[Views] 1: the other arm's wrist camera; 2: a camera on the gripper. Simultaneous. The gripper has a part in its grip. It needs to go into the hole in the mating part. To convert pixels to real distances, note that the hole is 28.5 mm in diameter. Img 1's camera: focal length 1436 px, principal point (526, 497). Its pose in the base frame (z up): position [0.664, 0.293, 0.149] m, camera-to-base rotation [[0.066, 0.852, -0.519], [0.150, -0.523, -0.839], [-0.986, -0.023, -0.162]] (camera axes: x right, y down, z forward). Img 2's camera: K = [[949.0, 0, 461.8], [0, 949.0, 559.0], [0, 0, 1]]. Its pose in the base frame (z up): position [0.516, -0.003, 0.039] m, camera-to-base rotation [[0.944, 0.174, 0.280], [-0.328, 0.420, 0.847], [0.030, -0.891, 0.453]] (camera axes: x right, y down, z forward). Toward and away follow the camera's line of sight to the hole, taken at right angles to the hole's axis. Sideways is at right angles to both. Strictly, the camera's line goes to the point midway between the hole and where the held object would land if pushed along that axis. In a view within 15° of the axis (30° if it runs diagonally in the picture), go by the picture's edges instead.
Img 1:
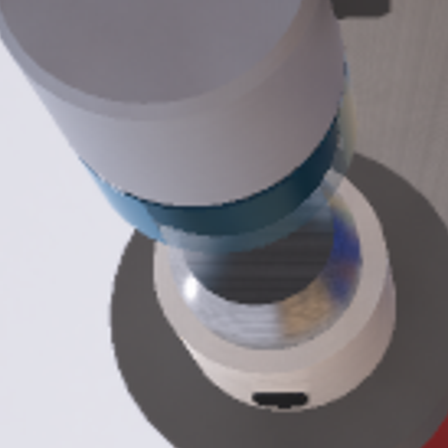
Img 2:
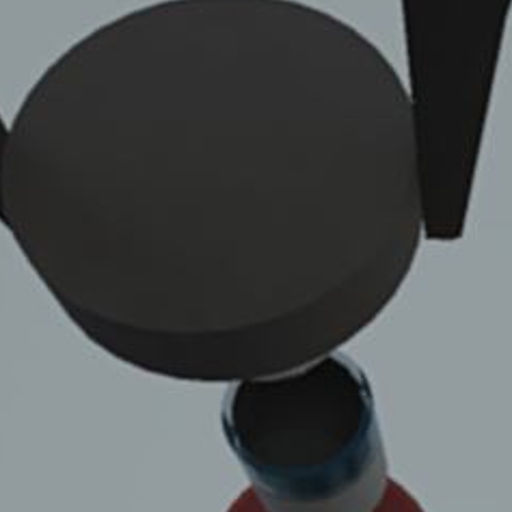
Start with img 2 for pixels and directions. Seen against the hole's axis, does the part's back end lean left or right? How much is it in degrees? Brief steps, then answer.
Tip at (275, 329)
30 mm back along its center line: (236, 221)
If it were straight, that would be at (236, 221)
The difference has a component of 0.0 px right
At about 6.53 px/mm, that's 0.0 / 6.53 = 0.0 mm
Its back end leans asin(0.0 / 30) = 0° that way
=> 0°
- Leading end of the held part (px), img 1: (257, 232)
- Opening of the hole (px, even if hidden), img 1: (221, 124)
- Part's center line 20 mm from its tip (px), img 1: (278, 282)
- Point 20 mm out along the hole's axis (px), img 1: (249, 193)
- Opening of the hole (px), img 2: (297, 408)
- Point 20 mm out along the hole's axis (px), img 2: (278, 359)
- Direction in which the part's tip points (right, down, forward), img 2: [0.02, 0.32, 0.95]
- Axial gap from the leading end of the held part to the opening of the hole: 29.9 mm
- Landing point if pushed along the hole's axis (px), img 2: (304, 406)
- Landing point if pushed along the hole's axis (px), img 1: (216, 136)

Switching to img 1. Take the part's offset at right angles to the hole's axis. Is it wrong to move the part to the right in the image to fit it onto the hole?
No
